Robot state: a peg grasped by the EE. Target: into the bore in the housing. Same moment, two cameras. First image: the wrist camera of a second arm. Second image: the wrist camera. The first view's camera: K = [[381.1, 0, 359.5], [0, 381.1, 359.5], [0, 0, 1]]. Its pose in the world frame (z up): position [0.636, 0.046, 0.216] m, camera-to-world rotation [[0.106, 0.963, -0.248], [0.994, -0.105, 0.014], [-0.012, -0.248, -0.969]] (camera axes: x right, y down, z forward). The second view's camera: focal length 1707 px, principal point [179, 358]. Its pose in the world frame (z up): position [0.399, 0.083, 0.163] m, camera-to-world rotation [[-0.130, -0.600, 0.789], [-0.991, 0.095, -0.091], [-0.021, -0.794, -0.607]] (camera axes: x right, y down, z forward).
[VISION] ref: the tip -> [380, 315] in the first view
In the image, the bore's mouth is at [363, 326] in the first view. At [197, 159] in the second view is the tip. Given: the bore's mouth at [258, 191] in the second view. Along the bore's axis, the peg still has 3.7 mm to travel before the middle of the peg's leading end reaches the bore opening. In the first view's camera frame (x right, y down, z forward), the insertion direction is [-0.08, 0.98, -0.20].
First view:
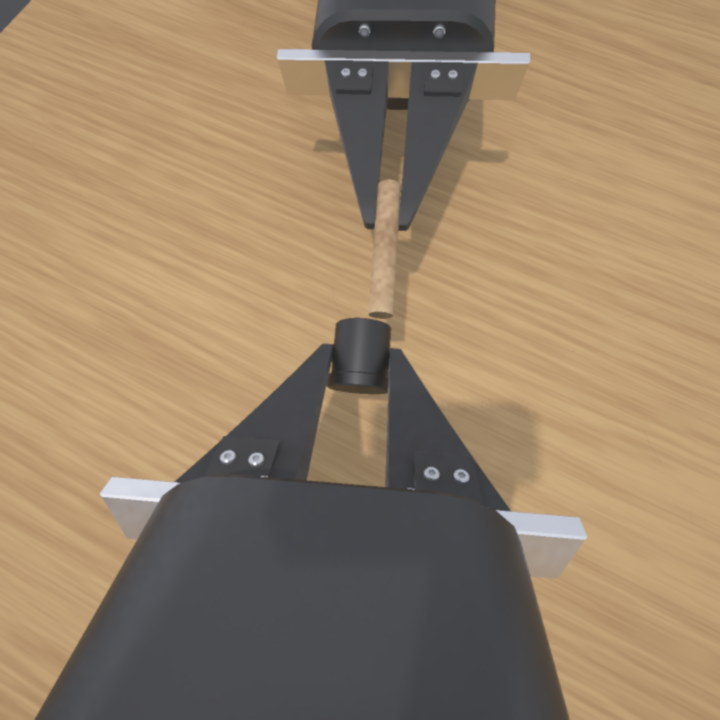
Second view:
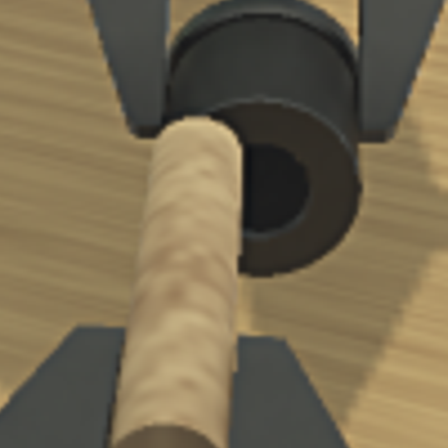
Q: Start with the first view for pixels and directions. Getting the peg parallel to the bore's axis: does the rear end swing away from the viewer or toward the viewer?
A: Away

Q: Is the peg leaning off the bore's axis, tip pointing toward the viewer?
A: No

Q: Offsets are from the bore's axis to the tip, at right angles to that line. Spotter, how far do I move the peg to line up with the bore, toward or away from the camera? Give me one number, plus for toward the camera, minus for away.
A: -6 mm

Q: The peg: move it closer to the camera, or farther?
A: Farther
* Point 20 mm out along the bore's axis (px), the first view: [366, 285]
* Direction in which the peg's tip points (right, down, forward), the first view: [-0.07, 0.98, -0.17]
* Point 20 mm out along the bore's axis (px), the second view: [255, 277]
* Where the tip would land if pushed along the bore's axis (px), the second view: [198, 145]
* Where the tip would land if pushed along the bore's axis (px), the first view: [380, 323]

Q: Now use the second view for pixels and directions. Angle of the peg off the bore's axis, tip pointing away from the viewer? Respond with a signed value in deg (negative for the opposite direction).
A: 2

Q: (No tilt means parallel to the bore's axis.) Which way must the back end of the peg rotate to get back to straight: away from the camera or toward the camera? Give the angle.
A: Away from the camera, 2°

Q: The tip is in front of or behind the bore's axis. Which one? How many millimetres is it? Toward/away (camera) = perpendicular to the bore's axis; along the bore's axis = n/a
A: In front, 6 mm

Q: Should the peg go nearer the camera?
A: No
